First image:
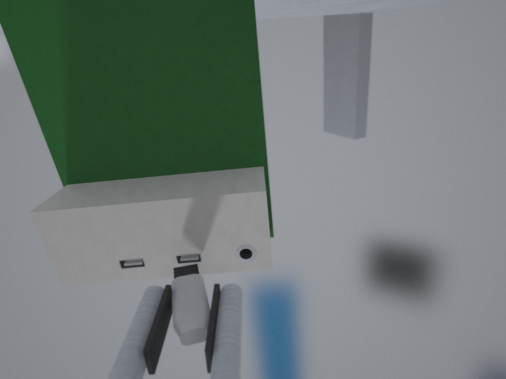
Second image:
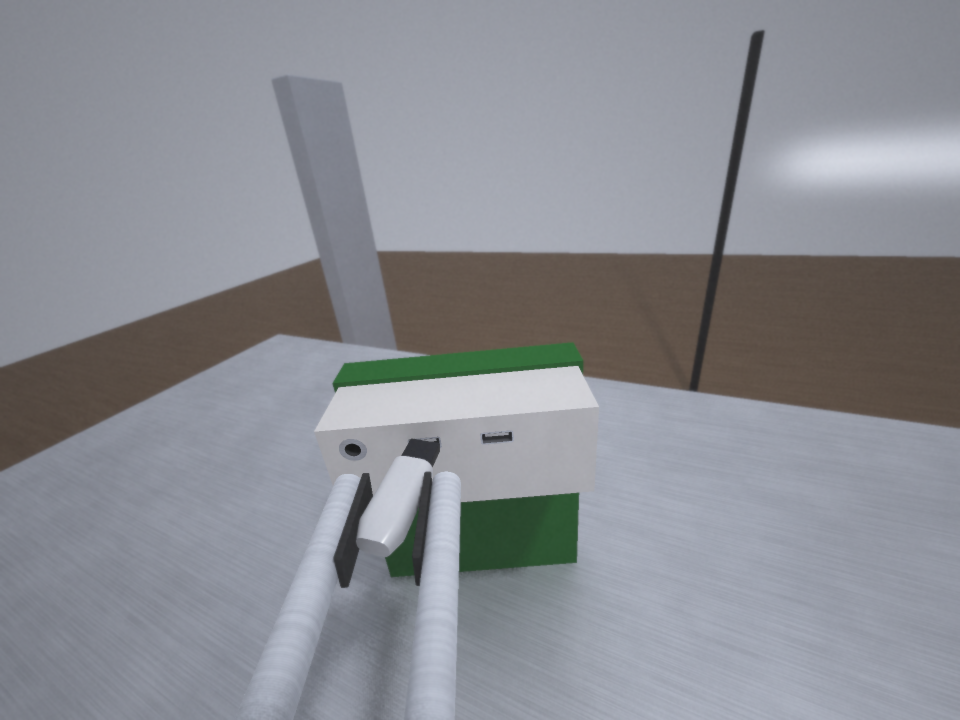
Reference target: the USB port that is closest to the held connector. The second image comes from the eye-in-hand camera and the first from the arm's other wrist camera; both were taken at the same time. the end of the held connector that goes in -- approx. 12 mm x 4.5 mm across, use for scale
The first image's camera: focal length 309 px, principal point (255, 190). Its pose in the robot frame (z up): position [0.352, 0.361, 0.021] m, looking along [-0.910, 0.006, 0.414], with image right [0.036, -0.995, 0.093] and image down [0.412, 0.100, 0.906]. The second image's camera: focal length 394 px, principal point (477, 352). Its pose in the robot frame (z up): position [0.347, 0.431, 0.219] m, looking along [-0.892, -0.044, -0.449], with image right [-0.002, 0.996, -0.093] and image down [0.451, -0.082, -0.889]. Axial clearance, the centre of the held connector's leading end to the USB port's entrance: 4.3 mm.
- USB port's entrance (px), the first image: (188, 258)
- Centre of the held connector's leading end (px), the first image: (185, 269)
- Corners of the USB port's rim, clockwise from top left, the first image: (176, 256), (199, 254), (201, 261), (178, 263)
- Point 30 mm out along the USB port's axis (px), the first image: (176, 301)
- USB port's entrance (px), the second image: (424, 443)
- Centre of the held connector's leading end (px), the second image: (425, 444)
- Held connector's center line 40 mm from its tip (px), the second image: (380, 532)
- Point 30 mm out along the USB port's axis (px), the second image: (415, 501)
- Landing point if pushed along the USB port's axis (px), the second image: (426, 437)
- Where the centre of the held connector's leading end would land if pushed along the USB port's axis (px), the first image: (187, 263)
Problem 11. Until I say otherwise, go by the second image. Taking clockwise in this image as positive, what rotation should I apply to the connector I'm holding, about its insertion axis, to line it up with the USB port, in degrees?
-5°
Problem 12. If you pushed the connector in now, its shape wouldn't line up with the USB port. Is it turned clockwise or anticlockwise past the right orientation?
It's turned clockwise past it.
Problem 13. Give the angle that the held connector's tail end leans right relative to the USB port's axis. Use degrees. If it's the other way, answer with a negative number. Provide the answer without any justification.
-14
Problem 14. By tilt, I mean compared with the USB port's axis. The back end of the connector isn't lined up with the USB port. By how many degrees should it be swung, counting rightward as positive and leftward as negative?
+14°
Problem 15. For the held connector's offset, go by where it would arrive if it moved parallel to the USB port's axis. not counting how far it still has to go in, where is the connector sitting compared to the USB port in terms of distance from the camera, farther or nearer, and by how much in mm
nearer, 3 mm
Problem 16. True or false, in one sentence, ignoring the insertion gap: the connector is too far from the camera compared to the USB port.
False, it is not too far from the camera.
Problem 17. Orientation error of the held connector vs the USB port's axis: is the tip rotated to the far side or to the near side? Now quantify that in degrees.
Near side, 7 degrees
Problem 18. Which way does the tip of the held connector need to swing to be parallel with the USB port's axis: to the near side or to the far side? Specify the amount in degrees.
Far side, 7 degrees
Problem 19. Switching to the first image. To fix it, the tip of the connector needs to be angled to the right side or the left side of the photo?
It needs to be angled to the right side.
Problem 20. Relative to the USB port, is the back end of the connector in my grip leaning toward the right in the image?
Yes
